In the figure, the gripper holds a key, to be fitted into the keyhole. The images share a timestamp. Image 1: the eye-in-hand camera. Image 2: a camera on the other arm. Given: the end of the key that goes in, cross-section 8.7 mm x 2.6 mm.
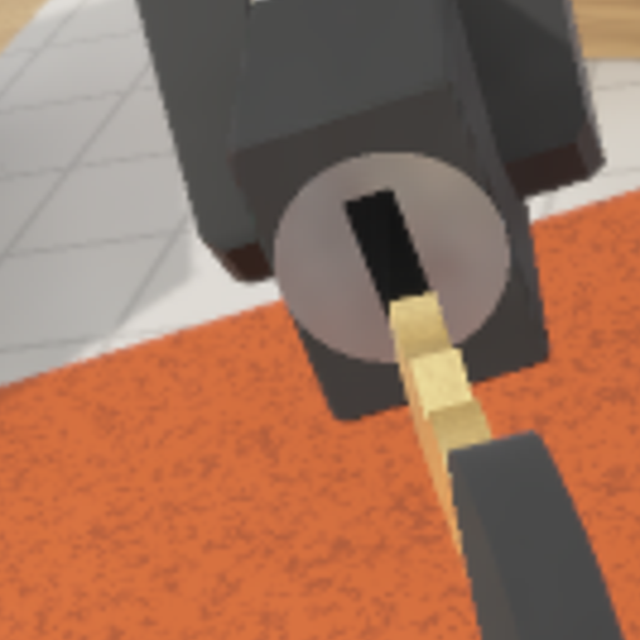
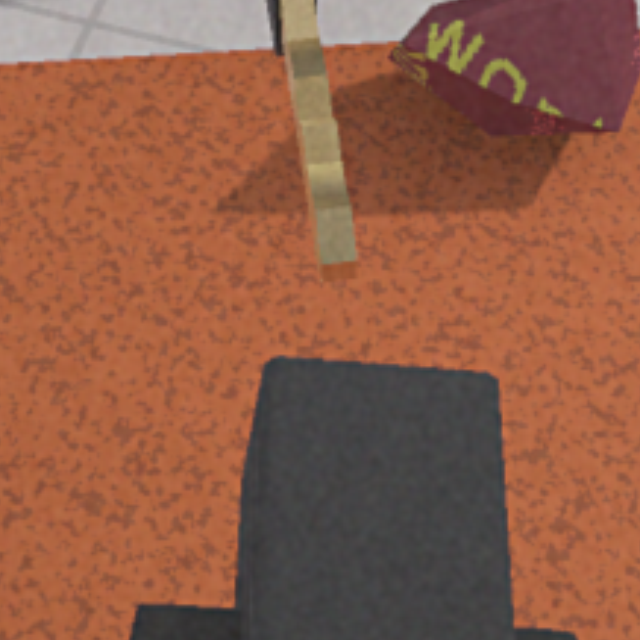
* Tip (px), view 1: (415, 335)
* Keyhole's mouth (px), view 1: (391, 259)
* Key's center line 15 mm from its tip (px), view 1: (465, 467)
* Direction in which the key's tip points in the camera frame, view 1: [-0.16, -0.33, 0.93]
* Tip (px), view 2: (339, 271)
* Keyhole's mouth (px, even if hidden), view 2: (359, 430)
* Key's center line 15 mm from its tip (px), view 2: (312, 110)
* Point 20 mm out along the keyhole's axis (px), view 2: (360, 190)
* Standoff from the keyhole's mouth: 12.1 mm
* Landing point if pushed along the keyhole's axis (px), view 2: (337, 424)
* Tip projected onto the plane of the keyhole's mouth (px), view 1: (412, 242)
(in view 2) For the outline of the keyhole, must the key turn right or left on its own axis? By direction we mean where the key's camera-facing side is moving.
Right
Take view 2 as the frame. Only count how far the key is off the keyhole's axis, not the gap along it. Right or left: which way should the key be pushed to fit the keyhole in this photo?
It should be pushed to the right.
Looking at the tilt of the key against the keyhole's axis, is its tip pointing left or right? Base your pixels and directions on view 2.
Right
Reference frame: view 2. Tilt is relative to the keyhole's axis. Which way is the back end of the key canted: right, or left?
It's canted left.
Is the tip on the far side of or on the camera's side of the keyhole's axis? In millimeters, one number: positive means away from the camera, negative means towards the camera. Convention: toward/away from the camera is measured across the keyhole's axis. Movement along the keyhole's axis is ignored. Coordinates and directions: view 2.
-0.9
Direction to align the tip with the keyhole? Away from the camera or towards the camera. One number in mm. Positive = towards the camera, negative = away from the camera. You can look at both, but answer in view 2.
-0.9
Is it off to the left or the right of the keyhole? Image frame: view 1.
right
